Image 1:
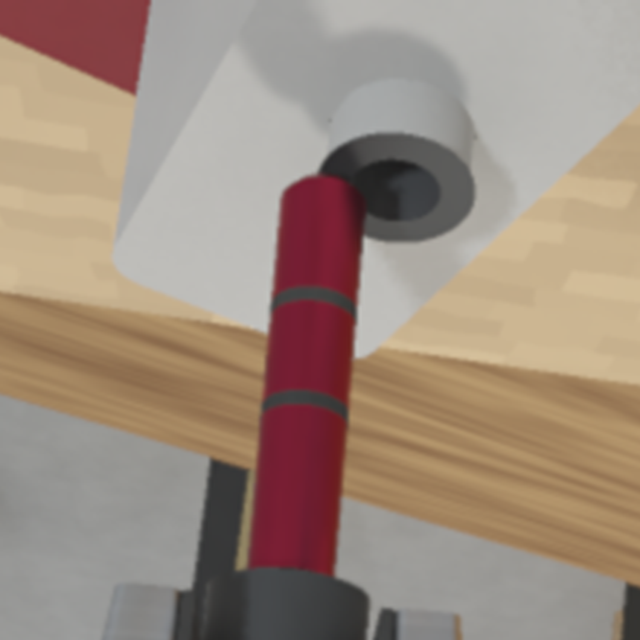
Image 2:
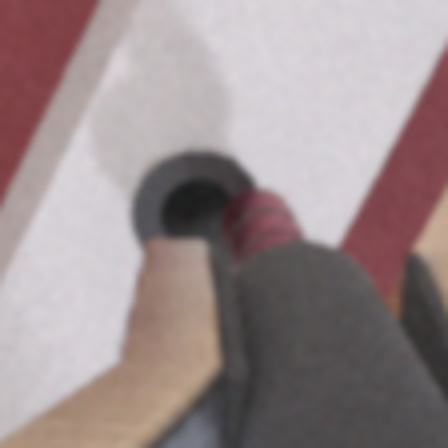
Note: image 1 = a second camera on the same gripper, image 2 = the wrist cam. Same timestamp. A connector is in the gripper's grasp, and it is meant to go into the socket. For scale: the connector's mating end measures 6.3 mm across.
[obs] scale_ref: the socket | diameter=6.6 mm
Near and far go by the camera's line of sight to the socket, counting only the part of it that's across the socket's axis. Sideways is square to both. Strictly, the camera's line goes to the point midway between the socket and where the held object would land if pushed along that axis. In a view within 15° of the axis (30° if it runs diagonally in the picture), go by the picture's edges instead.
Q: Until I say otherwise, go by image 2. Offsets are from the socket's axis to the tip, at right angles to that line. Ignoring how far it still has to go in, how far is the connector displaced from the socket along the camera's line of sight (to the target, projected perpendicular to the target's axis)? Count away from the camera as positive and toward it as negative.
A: +2.2 mm
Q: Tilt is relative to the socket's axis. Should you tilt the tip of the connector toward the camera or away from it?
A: toward
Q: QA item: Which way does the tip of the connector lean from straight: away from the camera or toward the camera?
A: The tip leans 4.0° away from the camera.
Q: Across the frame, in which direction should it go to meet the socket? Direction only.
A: left
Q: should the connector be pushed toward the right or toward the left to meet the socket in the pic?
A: toward the left
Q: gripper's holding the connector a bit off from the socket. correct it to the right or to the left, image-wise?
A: to the left
